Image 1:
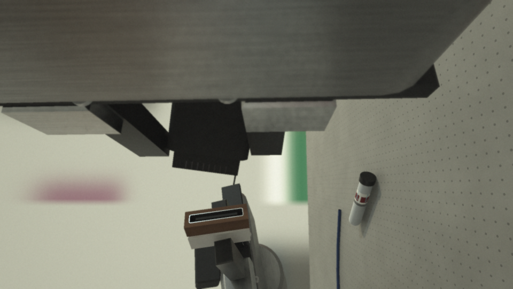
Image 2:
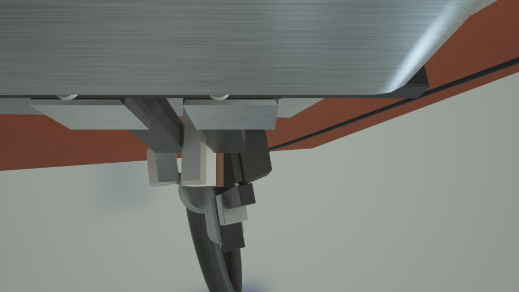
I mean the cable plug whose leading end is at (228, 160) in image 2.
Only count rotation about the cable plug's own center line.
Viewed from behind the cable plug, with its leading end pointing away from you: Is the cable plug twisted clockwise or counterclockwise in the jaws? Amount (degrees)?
counterclockwise, 10 degrees
